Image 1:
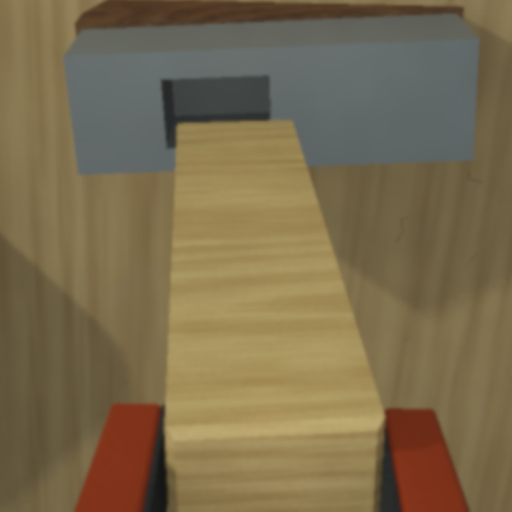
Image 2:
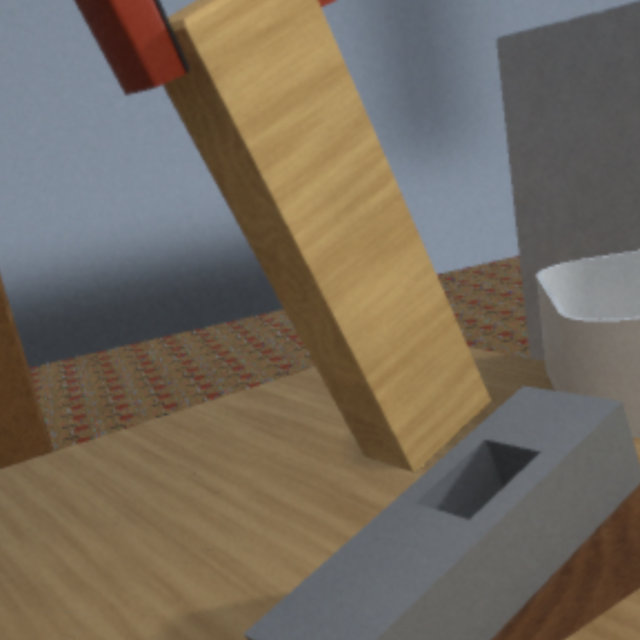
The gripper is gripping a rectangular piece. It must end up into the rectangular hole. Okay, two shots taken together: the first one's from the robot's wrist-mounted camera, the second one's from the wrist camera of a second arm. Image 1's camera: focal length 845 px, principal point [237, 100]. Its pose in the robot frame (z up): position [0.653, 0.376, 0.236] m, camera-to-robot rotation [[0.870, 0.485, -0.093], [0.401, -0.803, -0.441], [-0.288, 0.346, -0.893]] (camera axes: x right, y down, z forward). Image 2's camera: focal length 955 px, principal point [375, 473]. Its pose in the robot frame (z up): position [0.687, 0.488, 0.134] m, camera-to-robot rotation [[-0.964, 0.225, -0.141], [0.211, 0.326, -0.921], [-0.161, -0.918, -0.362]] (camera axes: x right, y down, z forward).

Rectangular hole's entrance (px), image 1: [217, 112]
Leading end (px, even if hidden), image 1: [235, 156]
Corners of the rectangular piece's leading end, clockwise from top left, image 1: [182, 126], [286, 122], [286, 185], [184, 189]
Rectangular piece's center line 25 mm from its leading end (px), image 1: [240, 202]
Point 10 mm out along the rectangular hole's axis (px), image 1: [215, 127]
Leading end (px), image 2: [428, 432]
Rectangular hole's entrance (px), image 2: [477, 477]
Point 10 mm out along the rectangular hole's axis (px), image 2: [465, 445]
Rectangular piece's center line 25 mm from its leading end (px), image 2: [387, 348]
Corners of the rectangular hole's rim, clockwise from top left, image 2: [414, 502], [485, 439], [541, 451], [469, 520]
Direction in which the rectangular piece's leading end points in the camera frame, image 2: [0.40, 0.74, 0.53]
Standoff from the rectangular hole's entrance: 16 mm
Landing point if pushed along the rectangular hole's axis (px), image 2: [450, 484]
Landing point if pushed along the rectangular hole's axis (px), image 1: [236, 131]
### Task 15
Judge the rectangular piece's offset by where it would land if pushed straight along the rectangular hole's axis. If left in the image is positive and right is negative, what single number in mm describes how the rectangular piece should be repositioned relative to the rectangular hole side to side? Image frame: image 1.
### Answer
+5 mm
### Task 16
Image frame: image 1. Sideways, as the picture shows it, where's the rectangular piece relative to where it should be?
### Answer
Too far right
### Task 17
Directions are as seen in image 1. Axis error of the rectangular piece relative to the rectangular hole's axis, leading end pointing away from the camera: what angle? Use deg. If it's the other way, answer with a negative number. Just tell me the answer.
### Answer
0.8
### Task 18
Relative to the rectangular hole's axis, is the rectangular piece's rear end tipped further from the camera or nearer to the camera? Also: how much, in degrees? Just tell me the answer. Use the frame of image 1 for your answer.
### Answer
0.8° nearer
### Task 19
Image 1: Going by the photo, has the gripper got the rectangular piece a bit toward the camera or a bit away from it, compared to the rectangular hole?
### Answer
A bit away from the camera, 5 mm.
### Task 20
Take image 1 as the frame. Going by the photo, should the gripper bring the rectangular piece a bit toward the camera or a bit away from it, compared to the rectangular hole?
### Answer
A bit toward the camera, 5 mm.
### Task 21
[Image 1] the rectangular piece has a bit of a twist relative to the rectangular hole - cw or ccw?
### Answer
cw
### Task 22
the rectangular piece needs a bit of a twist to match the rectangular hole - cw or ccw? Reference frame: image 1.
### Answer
ccw
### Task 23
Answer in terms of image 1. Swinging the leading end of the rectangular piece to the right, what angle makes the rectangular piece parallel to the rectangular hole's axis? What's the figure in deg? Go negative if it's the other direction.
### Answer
4.0
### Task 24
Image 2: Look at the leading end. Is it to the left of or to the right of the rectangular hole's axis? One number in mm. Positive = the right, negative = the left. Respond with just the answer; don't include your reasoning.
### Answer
-7
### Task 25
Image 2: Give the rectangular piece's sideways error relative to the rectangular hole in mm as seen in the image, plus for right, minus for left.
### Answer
-7 mm
